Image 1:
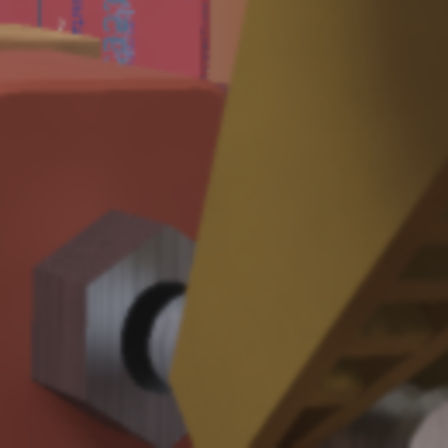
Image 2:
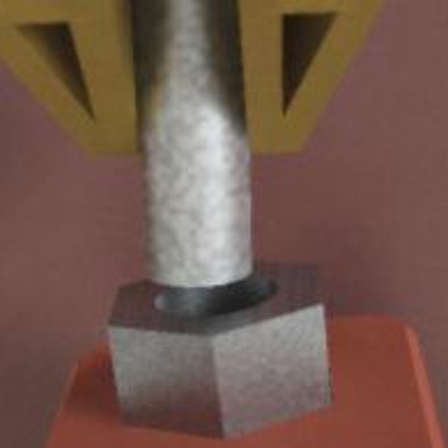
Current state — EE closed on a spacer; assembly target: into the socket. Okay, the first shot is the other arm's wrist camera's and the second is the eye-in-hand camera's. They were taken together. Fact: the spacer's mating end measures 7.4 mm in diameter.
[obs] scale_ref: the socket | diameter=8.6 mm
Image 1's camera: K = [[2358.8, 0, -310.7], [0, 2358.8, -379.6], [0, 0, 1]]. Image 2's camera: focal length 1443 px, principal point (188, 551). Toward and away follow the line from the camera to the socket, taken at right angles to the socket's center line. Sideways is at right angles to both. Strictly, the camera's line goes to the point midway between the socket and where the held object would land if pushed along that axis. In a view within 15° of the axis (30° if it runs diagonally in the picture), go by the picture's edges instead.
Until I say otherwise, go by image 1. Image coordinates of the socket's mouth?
(166, 337)
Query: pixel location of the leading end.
(192, 342)
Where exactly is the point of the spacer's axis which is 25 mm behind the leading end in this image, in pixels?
(400, 442)
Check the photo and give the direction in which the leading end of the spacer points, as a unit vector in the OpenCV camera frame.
[-0.35, 0.02, 0.94]
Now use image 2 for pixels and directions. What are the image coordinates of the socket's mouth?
(216, 294)
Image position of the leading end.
(198, 271)
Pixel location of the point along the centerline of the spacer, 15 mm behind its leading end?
(189, 44)
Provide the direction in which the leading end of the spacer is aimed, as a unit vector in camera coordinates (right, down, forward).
[0.04, 0.90, 0.44]
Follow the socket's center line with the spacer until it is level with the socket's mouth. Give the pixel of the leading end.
(201, 296)
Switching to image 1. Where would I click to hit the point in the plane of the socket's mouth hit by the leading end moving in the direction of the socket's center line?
(177, 337)
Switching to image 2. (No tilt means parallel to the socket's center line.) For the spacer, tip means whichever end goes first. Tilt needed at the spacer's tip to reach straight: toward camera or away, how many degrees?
Away, 2°
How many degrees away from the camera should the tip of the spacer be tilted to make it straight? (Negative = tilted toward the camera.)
2°
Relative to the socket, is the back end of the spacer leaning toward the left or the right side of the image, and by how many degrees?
Toward the right side, 5 degrees
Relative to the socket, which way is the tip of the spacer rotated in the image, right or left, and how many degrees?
Left, 5 degrees
